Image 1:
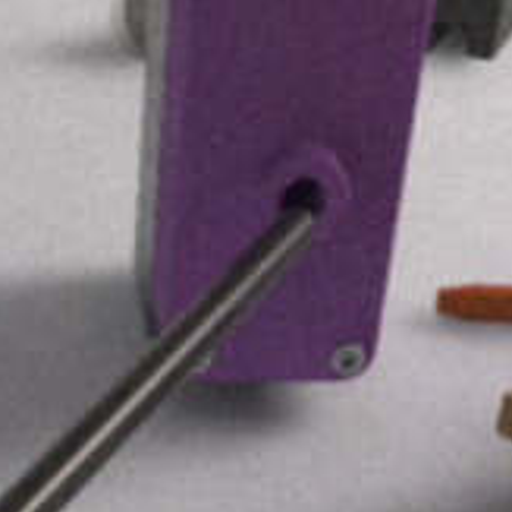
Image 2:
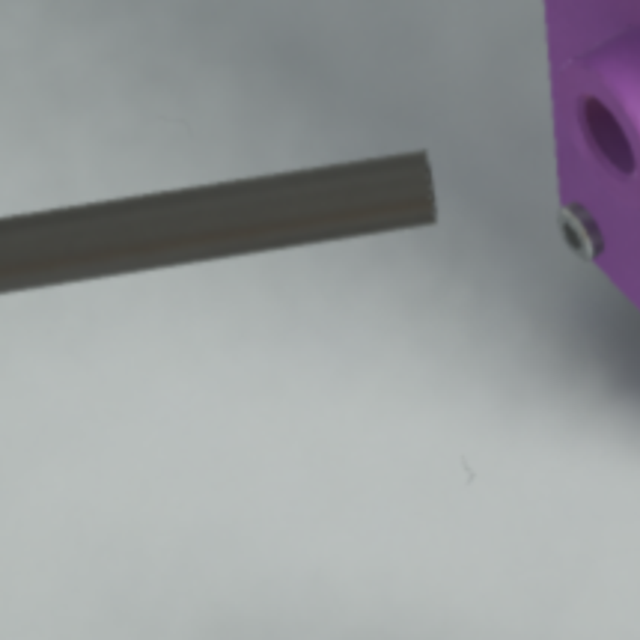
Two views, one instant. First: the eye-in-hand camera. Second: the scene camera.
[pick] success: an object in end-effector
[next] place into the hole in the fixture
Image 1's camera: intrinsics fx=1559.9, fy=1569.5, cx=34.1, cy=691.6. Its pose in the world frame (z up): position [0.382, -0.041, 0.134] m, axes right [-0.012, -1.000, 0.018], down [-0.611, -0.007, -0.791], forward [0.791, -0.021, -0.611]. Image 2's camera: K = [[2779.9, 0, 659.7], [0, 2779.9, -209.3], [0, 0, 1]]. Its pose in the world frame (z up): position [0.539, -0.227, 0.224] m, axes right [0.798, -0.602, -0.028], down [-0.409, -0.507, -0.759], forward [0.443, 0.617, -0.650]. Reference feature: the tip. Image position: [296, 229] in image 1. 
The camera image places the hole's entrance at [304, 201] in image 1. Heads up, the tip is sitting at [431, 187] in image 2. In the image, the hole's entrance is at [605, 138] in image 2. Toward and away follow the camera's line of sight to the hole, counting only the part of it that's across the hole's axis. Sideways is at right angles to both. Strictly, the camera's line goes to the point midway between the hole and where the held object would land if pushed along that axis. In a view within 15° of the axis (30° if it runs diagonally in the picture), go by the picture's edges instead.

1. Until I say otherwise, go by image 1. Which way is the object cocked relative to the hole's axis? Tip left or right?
Right
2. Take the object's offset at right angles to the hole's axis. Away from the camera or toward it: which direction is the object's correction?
Away from the camera.
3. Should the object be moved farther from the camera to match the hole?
Yes
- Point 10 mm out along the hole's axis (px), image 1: [314, 224]
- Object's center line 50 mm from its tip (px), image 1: [156, 375]
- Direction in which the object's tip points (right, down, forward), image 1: [0.49, -0.58, 0.66]
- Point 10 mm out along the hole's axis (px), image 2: [512, 192]
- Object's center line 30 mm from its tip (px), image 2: [82, 242]
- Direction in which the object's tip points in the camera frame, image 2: [0.99, -0.15, 0.04]
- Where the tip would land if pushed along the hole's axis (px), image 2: [578, 102]
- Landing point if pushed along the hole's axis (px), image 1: [281, 192]
